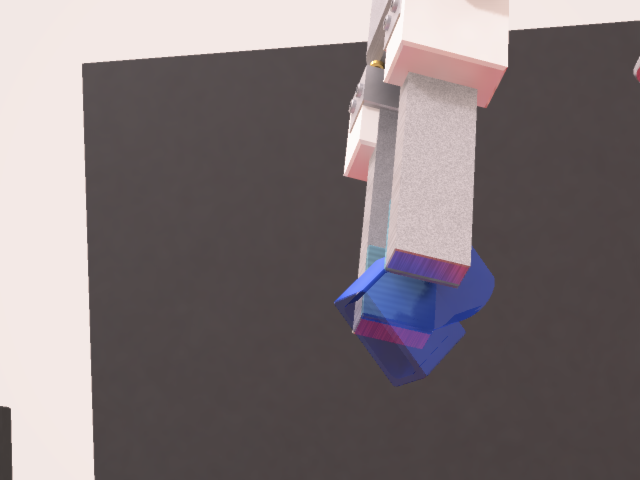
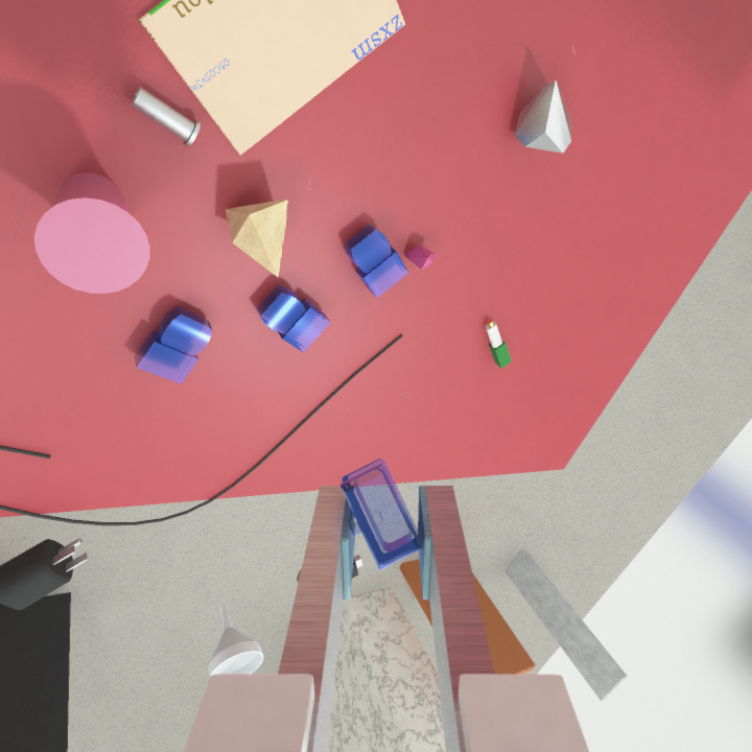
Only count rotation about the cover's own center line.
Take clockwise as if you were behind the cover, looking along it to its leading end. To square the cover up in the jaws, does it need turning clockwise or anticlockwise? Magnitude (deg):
clockwise, 26°
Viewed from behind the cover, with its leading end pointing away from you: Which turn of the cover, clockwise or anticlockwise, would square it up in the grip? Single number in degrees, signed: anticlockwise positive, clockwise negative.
-26
